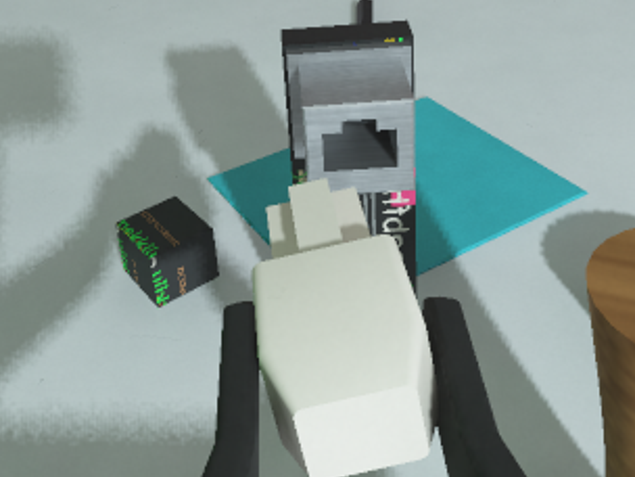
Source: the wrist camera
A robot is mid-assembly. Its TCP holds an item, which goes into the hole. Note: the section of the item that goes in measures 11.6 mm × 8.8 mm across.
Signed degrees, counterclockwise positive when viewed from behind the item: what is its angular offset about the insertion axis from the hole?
+7.8

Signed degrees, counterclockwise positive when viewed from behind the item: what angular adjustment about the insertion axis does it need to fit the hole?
-7.8

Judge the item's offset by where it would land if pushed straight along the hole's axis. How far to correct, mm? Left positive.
-7.7 mm

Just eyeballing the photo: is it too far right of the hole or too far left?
It's too far left.

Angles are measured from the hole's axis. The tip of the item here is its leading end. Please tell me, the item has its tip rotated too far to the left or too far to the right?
Too far to the left.

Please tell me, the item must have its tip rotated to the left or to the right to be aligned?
To the right.

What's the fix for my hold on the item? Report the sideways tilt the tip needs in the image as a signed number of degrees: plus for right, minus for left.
4.2°

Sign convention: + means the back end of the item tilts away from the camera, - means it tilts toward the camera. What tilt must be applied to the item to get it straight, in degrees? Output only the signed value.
+2.7

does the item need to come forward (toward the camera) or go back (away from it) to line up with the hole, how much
back, 10.0 mm

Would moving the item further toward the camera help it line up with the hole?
No
